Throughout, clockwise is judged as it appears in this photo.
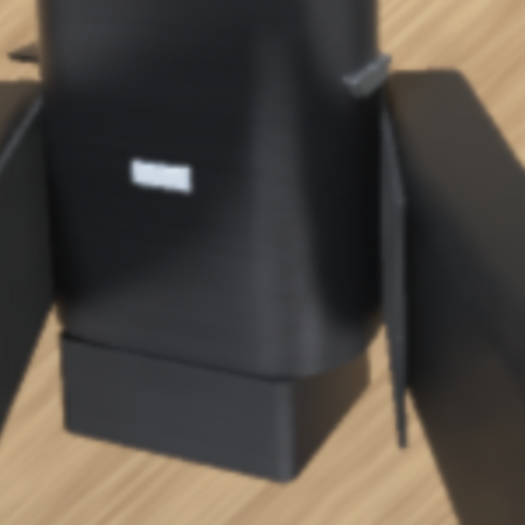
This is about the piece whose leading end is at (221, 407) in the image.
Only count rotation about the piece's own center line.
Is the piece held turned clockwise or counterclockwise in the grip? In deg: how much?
Clockwise, 25°
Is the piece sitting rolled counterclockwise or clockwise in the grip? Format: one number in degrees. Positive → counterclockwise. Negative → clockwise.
-25
